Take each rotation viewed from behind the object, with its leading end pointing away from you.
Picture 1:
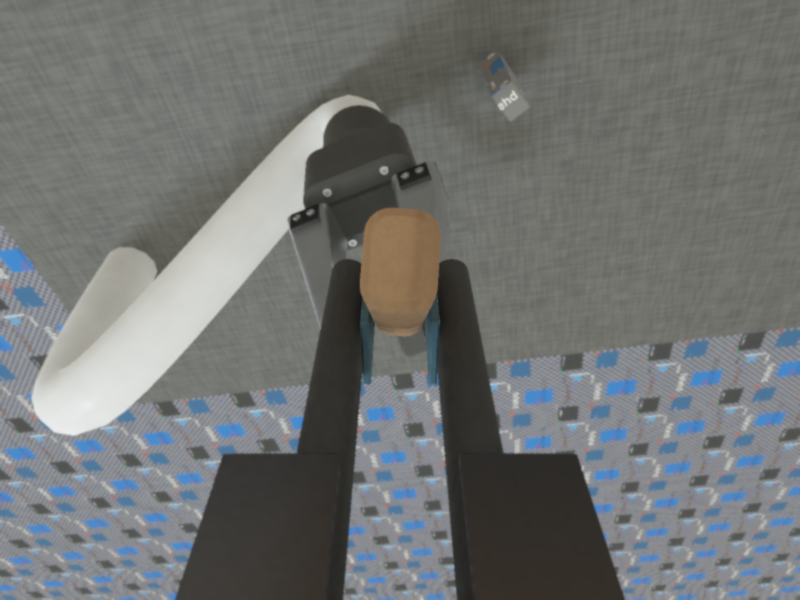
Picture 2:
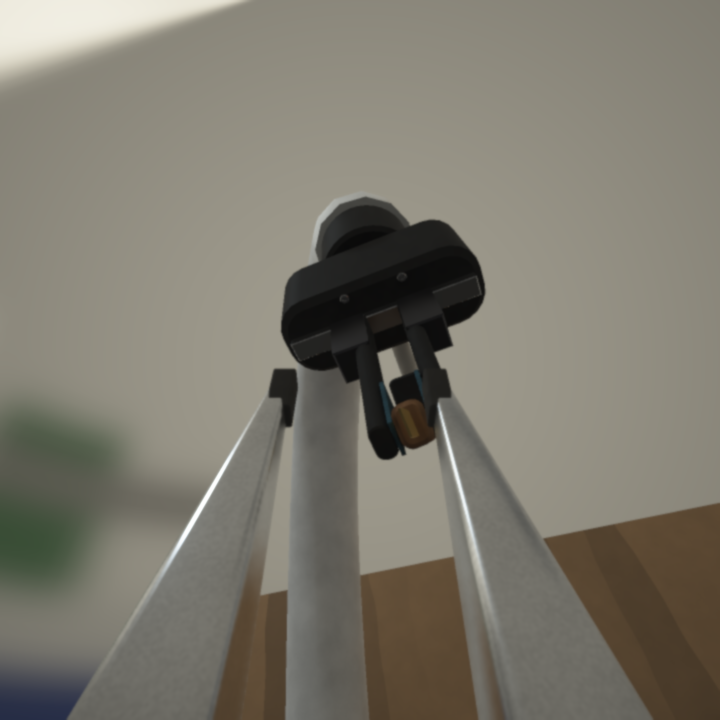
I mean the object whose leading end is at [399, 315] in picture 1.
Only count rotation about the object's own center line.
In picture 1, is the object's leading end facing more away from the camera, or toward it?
away
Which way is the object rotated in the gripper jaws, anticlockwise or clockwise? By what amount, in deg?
4° clockwise
